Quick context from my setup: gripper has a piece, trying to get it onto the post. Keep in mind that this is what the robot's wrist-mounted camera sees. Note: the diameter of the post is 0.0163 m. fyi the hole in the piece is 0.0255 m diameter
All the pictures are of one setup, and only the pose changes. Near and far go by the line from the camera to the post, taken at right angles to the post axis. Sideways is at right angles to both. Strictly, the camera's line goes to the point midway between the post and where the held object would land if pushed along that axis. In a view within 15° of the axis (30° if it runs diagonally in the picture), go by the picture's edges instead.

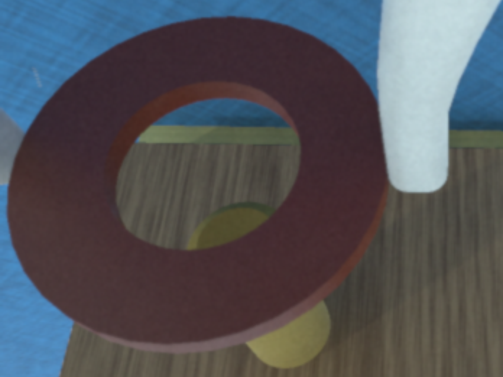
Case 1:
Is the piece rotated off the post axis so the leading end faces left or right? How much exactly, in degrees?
0.0 deg

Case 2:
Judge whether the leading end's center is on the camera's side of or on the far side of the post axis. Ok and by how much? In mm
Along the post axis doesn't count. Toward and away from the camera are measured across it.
4 mm to the far side
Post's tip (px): [237, 244]

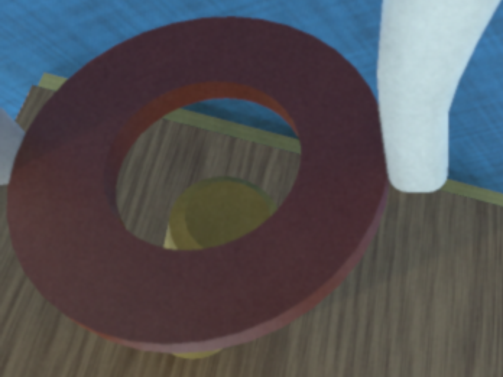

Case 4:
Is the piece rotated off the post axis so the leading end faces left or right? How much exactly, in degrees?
20.8 deg right

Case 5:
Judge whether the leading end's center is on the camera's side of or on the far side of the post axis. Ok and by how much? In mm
1 mm to the far side
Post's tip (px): [228, 217]

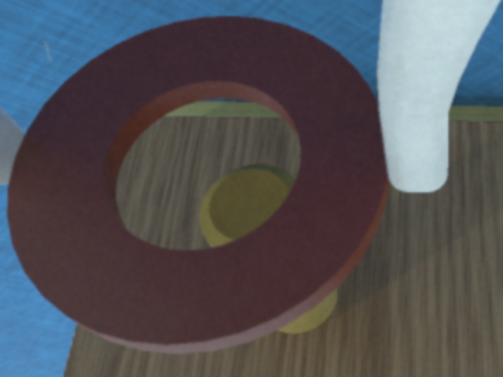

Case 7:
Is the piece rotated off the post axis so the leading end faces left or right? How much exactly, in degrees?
0.0 deg

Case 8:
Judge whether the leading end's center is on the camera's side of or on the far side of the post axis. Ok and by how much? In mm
0 mm
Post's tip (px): [249, 204]

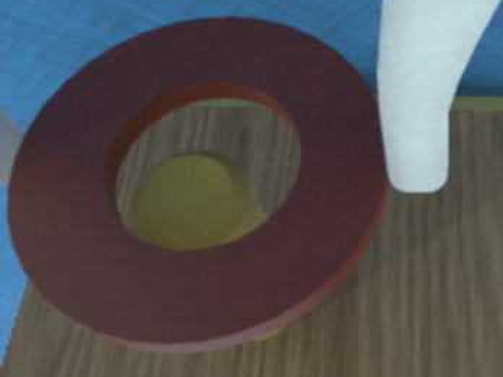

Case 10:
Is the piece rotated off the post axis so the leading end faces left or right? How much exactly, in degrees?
0.1 deg right

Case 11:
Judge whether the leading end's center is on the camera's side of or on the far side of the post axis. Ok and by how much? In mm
0 mm
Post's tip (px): [186, 194]
